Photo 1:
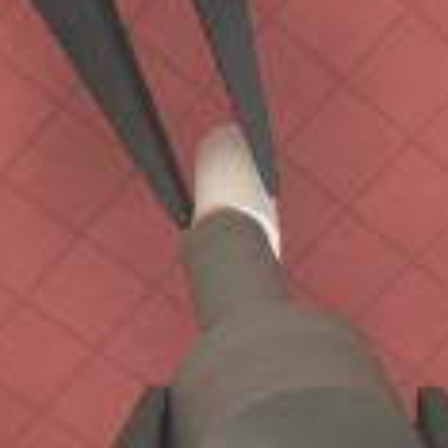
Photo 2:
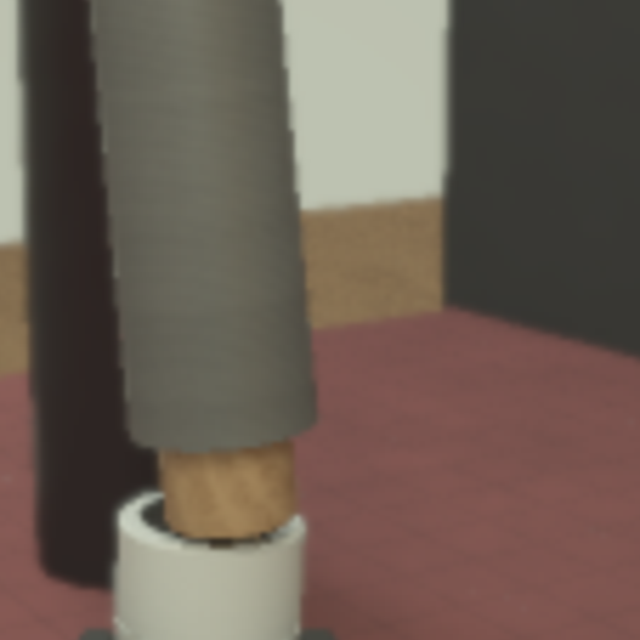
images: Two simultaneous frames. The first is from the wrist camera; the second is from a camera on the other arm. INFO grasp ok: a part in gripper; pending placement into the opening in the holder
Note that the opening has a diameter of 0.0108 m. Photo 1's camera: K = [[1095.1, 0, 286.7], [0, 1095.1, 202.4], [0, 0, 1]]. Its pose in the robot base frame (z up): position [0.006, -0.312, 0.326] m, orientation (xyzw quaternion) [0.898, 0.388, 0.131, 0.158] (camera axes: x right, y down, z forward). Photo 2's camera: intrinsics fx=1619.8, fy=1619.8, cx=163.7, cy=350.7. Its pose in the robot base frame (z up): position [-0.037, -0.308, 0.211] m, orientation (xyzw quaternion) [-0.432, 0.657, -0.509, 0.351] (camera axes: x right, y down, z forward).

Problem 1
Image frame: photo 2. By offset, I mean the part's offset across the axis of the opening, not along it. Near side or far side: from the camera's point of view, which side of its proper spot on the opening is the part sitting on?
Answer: Near side
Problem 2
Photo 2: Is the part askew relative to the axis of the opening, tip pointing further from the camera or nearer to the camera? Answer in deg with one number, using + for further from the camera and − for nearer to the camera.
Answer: -2
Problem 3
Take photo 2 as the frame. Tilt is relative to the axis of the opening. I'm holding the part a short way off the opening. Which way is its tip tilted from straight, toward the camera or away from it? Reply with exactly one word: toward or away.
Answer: toward
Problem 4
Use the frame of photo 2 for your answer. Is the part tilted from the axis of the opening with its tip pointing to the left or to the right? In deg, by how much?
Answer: 7 degrees right
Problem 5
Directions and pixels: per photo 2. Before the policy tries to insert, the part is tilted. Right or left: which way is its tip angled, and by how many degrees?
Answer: Right, 7 degrees
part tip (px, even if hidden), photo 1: [219, 231]
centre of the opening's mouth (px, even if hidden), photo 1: [236, 249]
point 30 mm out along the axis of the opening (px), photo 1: [241, 348]
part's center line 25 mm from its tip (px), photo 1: [245, 309]
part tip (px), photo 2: [232, 518]
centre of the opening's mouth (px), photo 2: [212, 516]
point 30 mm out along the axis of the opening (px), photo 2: [228, 108]
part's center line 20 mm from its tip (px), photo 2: [206, 239]
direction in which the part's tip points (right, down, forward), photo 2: [0.09, 0.98, 0.20]
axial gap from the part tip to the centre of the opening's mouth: 1.6 mm
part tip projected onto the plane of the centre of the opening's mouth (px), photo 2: [231, 538]
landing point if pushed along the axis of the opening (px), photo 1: [219, 227]
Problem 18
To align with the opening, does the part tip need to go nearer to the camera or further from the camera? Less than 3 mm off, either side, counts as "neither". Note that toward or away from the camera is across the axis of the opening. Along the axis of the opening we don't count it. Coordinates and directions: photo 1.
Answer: further
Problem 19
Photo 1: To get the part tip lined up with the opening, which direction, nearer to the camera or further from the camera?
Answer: further
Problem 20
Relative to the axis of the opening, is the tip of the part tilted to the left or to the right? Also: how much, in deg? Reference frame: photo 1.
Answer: 8 degrees left
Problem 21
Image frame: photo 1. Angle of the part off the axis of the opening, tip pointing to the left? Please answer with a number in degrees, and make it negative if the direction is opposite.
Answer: 8
